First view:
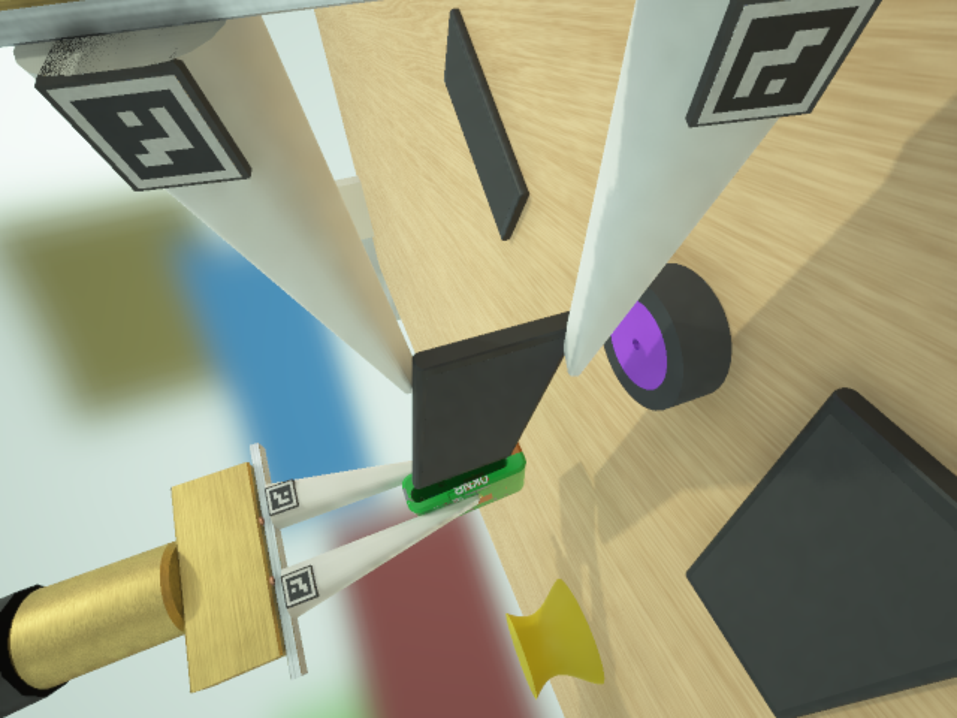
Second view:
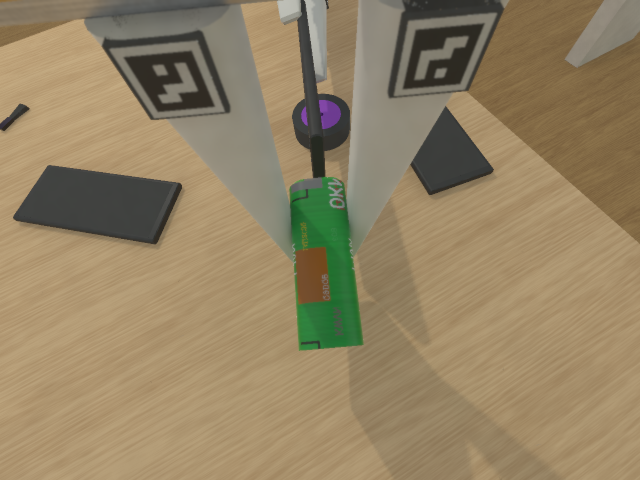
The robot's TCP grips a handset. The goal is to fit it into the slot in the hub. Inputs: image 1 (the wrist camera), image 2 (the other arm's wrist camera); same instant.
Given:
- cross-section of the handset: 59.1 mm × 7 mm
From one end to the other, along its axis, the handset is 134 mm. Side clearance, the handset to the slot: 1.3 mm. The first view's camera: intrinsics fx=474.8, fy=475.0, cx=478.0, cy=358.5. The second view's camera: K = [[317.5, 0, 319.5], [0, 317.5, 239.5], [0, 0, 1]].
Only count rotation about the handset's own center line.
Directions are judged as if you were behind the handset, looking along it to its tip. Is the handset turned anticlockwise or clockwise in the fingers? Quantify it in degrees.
Anticlockwise, 17.2°
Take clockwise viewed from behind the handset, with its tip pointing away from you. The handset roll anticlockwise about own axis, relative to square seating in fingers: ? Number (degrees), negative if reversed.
17.2
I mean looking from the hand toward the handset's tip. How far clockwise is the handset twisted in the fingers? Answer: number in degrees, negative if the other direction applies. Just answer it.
-17.2
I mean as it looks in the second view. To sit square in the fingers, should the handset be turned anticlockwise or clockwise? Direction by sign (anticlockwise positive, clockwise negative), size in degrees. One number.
17.2
